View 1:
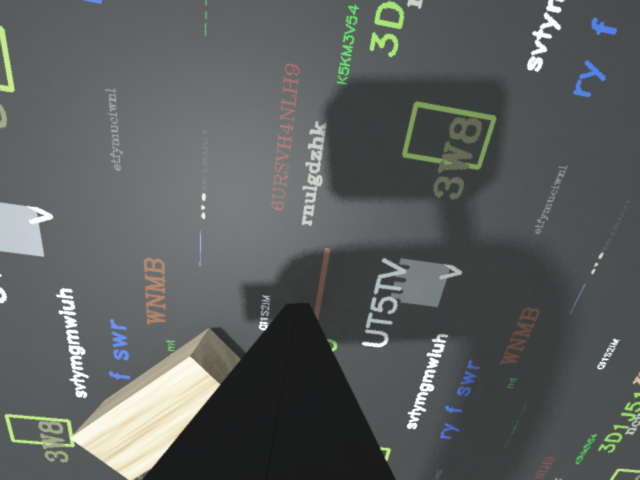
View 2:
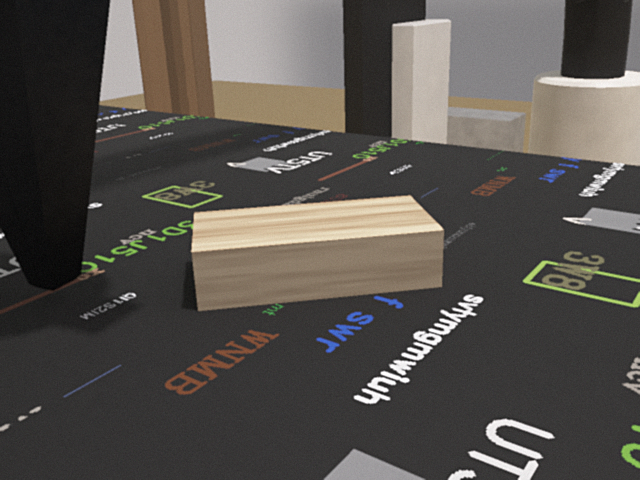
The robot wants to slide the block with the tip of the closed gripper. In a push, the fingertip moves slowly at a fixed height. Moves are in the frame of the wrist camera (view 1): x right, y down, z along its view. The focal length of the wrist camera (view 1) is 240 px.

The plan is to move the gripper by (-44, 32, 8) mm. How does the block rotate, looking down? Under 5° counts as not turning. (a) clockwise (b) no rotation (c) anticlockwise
b
